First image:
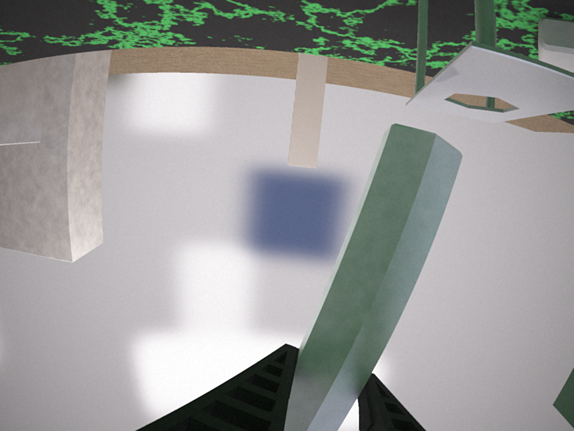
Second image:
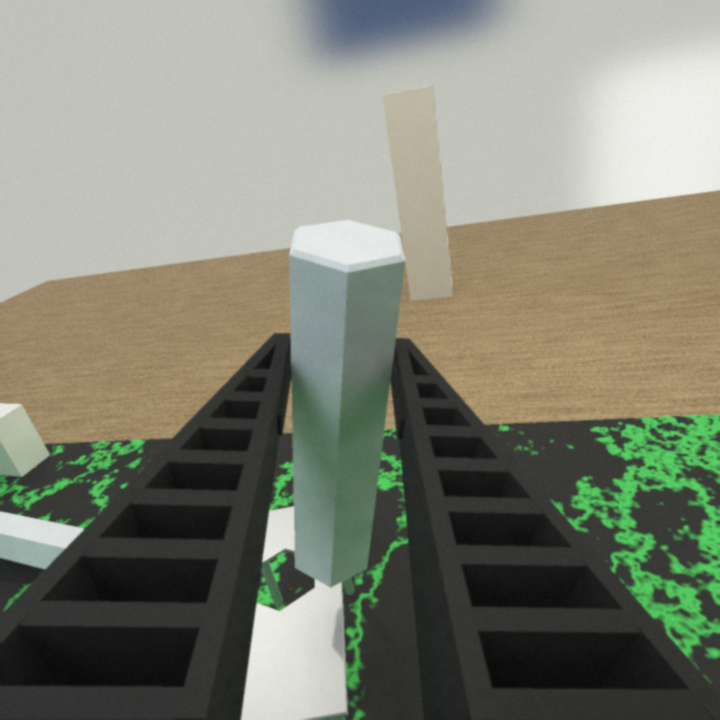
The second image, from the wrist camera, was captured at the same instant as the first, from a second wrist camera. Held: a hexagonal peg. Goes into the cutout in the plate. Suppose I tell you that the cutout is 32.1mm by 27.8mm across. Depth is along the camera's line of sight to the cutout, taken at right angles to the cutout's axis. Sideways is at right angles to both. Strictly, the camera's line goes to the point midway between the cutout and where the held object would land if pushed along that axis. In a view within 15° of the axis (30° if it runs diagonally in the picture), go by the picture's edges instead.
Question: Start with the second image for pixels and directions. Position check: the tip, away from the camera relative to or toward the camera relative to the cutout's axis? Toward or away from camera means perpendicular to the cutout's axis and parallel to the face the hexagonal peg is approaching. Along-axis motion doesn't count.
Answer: Toward

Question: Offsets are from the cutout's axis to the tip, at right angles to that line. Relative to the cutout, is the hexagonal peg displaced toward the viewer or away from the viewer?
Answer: Toward the viewer

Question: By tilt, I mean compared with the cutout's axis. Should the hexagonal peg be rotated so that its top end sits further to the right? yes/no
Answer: no

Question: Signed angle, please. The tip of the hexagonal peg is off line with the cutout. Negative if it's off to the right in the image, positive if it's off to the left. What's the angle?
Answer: 10°

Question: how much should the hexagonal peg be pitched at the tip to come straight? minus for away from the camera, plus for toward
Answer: +13°

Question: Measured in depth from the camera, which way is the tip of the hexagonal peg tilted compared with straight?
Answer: Away from the camera

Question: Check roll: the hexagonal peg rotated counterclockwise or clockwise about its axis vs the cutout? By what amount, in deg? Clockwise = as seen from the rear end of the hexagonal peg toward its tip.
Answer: Clockwise, 3 deg

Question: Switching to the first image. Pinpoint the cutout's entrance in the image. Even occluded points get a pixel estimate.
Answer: (481, 103)

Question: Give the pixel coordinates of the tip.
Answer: (422, 140)

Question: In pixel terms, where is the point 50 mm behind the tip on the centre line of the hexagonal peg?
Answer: (373, 273)

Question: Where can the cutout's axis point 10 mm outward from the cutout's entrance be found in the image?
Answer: (479, 128)

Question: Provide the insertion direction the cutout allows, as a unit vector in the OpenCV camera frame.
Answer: [0.10, -0.97, -0.22]

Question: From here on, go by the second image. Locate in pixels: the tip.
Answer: (331, 551)

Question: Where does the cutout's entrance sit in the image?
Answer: (282, 577)

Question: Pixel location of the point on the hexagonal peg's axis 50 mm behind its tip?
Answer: (336, 461)

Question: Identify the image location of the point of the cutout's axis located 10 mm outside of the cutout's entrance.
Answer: (276, 561)

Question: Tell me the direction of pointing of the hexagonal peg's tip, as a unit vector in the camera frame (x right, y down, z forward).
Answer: [-0.06, 0.82, 0.57]

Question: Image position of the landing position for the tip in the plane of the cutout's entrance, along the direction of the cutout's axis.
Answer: (341, 586)

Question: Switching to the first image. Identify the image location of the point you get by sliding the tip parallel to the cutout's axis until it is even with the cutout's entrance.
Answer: (428, 87)
